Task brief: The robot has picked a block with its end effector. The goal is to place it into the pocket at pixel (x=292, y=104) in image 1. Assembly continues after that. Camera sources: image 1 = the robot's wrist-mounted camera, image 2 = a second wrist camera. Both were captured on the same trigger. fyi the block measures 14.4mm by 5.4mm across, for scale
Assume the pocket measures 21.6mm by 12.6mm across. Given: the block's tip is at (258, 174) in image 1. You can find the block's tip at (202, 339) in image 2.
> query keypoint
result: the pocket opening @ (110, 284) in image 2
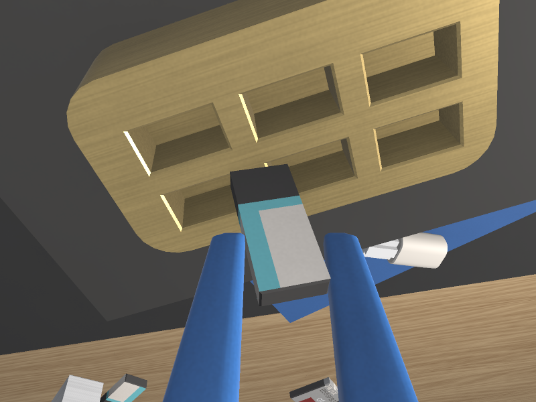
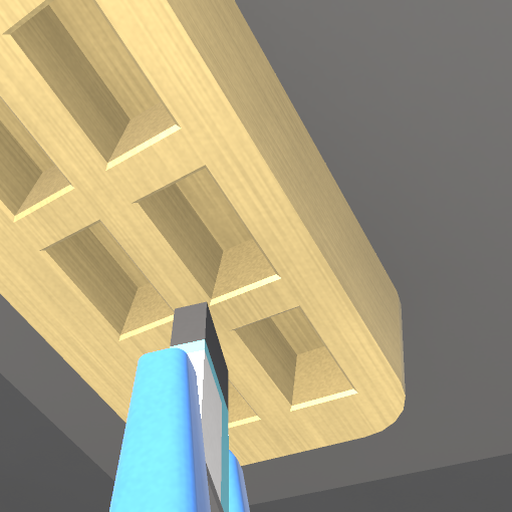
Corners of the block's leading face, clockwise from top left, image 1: (231, 171), (285, 164), (284, 177), (231, 184)
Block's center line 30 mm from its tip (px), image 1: (289, 274)
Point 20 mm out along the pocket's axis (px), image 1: (306, 146)
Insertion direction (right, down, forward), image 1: [-0.10, -0.60, 0.79]
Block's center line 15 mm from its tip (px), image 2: (199, 395)
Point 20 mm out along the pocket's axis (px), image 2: (76, 366)
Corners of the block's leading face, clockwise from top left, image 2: (178, 309), (205, 303), (225, 368), (200, 373)
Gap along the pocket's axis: 6.3 mm
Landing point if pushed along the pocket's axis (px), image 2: (208, 314)
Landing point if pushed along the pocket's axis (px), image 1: (256, 161)
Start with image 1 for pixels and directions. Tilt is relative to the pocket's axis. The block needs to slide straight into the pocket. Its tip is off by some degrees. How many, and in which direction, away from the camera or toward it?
12 degrees, toward the camera.
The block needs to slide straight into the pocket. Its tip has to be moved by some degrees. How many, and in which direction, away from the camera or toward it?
12 degrees, away from the camera.
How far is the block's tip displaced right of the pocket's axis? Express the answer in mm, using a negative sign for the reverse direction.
-12.0
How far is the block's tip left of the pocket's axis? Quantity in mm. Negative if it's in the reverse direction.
12.0
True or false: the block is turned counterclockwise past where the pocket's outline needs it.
False
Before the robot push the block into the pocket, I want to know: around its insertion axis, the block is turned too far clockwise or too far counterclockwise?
Too far clockwise
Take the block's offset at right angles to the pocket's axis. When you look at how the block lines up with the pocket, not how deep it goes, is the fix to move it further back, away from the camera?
No
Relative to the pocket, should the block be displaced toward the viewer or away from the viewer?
Toward the viewer
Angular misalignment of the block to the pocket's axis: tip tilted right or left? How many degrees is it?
Left, 5°
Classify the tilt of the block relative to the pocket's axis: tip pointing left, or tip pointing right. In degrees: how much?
Left, 5°
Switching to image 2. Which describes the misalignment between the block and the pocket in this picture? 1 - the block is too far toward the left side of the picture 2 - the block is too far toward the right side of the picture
2
